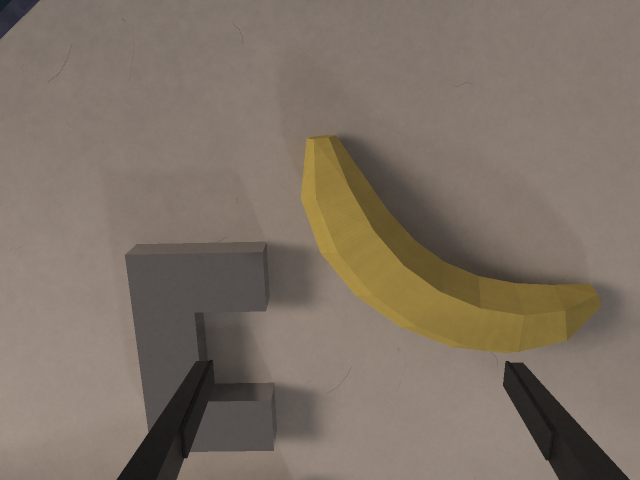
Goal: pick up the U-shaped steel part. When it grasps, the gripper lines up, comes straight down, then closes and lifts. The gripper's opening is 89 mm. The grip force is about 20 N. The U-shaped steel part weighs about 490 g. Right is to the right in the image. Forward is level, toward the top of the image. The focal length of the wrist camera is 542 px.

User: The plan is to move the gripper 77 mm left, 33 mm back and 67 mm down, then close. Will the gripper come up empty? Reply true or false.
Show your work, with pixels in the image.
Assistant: Open fingertips: (75, 359) and (275, 360)
Their height above the table: 12 mm
Way in: clear.
The fingers overlap it by 3 mm from their tips.
Width at the pads: 26 mm
Once gripped, the pads press on it head-on.
Weight: about 490 g
Center of mass: (197, 350), 12 mm horizontally from the middle of where it's gripped
The pads can hold that.
Answer: false
